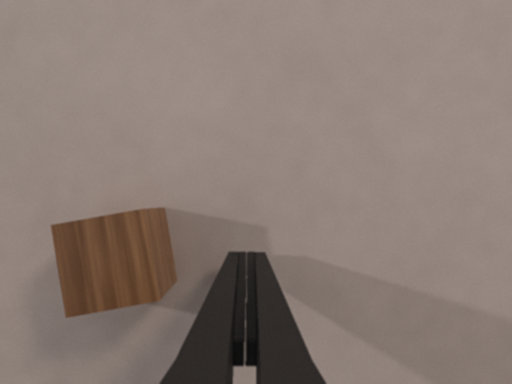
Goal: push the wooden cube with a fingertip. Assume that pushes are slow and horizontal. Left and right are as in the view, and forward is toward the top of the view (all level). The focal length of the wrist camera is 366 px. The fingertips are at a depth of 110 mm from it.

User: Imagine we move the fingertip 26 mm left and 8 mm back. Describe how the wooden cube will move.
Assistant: It slides, and turns clockwise by about 30° (seen from above).

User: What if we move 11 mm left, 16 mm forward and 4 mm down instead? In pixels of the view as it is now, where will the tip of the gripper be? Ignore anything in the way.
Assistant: (210, 208)
